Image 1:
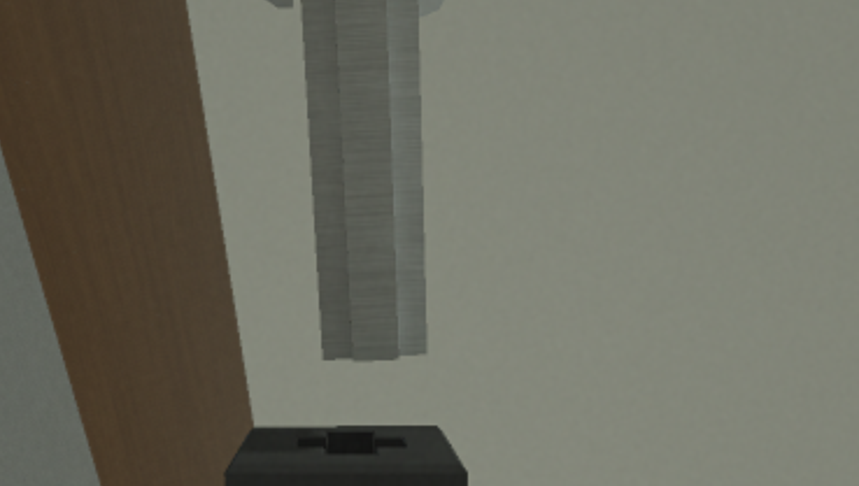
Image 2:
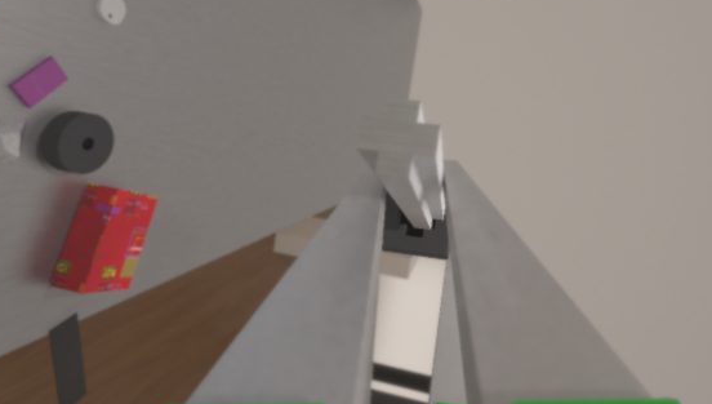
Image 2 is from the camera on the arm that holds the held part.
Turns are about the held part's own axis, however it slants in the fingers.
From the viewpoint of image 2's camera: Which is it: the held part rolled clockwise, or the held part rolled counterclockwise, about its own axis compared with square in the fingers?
Clockwise
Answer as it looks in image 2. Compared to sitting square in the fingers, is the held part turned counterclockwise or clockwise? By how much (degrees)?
9 deg clockwise
